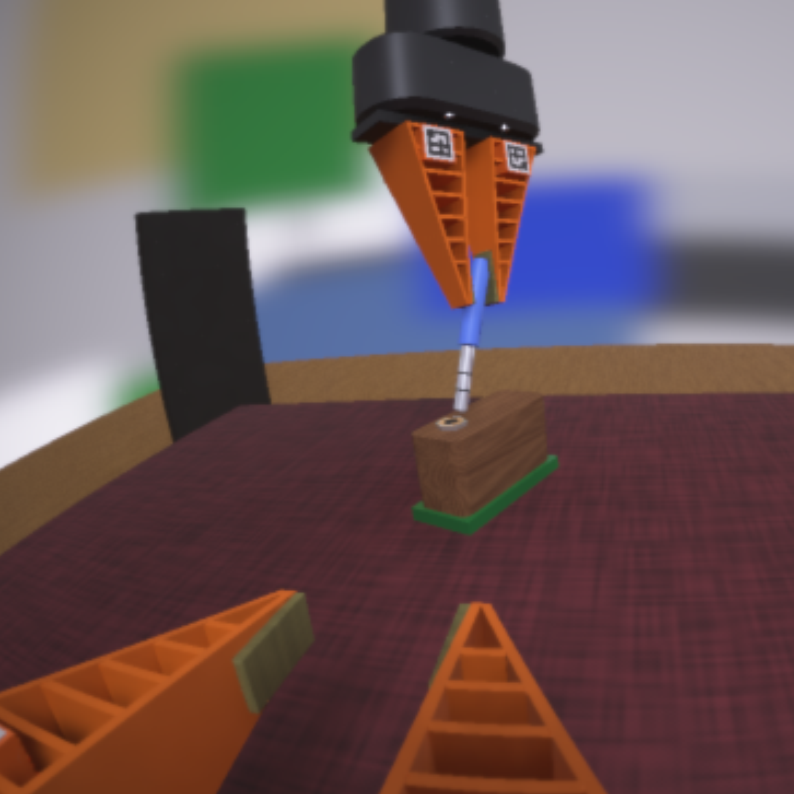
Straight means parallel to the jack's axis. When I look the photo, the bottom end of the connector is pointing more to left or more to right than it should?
left
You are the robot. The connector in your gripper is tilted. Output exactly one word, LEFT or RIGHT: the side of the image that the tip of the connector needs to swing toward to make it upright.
RIGHT
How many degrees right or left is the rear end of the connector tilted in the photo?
13.2° right.
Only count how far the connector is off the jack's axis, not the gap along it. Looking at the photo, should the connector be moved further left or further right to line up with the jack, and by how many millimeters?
Further left, 4.7 mm
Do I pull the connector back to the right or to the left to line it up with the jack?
left
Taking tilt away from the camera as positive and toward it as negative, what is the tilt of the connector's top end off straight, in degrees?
+16.3°
